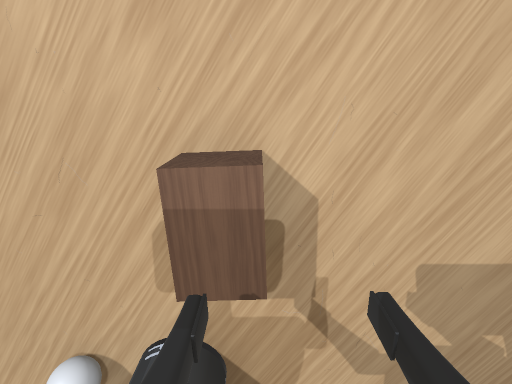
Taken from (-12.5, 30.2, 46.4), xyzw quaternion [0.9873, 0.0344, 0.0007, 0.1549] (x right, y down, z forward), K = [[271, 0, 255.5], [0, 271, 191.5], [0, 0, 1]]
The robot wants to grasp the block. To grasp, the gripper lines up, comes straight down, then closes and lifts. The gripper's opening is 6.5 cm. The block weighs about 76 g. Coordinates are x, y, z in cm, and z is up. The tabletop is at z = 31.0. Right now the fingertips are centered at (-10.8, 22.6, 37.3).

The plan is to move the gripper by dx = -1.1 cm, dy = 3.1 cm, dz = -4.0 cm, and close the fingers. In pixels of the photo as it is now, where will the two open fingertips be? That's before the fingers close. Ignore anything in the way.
(200, 199) and (328, 196)

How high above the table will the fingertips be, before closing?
2.3 cm

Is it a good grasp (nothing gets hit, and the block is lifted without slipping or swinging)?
No

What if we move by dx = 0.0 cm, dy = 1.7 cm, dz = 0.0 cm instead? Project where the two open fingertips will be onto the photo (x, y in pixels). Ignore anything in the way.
(208, 268) and (376, 266)

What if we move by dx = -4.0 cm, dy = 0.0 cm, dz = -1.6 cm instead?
(127, 275) and (267, 272)

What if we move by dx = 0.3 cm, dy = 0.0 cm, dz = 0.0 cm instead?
(216, 305) and (376, 303)

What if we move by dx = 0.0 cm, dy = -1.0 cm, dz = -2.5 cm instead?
(216, 287) and (345, 285)

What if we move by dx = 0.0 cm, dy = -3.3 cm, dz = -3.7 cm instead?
(218, 308) and (332, 306)

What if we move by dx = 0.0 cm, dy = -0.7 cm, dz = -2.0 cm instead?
(214, 287) and (349, 285)

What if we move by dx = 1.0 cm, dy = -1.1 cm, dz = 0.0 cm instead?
(231, 327) and (387, 325)

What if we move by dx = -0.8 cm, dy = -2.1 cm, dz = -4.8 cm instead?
(207, 277) and (316, 275)
